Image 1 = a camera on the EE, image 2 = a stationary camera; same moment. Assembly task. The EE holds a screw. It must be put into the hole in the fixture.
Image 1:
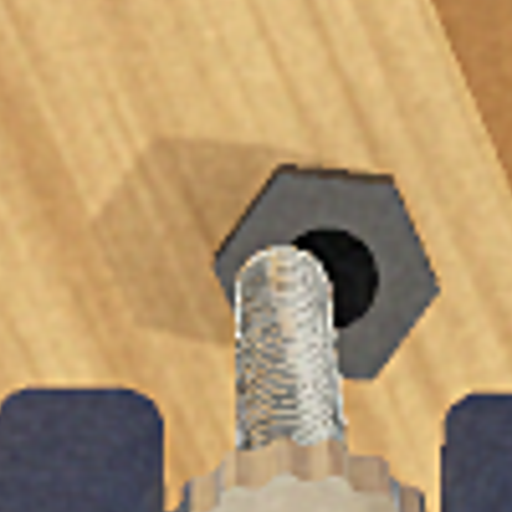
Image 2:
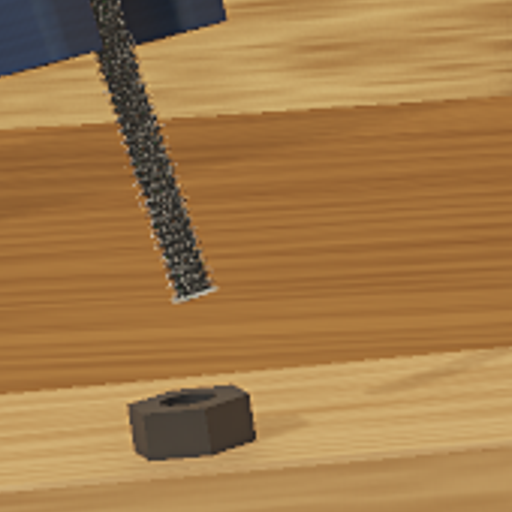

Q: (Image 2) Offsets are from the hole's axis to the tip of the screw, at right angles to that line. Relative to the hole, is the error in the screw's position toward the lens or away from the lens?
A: Away from the lens

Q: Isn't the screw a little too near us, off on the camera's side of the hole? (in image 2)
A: No

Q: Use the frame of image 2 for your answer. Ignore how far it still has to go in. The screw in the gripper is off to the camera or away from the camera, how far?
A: Away from the camera, 1.2 mm.

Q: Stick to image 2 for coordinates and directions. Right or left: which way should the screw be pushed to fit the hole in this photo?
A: It should be pushed to the left.

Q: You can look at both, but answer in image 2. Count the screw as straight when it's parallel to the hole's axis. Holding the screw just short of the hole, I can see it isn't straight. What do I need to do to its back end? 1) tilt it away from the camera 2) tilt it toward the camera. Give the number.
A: 2

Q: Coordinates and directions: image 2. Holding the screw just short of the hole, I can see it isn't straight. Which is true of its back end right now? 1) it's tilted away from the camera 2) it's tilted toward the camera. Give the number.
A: 1

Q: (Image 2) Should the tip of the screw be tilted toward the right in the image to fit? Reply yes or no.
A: no
